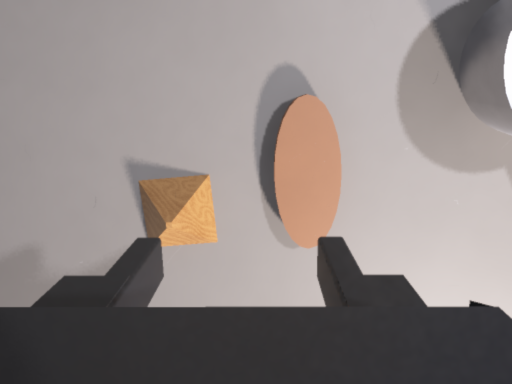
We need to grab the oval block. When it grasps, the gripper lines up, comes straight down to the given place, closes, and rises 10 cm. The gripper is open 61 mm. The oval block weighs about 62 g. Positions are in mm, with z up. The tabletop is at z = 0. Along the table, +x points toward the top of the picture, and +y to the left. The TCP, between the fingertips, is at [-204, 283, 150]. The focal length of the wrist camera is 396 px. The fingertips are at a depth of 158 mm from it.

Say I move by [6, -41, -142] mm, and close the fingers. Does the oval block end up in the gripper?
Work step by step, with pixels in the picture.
Open fingertips: [264, 173] and [347, 172]
Their height above the table: 8 mm
Way in: clear.
The fingers overlap it by 8 mm from their tips.
Width at the pads: 47 mm
Once gripped, the pads press on it head-on.
Weight: about 62 g
Center of mass: [306, 172], 0 mm horizontally from the middle of where it's gripped
The pads can hold that.
Answer: Yes.

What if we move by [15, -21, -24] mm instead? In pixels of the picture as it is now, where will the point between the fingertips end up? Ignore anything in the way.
[289, 203]

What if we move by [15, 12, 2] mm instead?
[208, 222]

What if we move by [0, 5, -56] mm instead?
[237, 214]

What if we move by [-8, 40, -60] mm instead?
[173, 225]

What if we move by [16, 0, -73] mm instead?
[247, 178]

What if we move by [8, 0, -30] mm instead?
[243, 215]

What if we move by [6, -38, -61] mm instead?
[315, 202]

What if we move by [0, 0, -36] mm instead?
[244, 226]
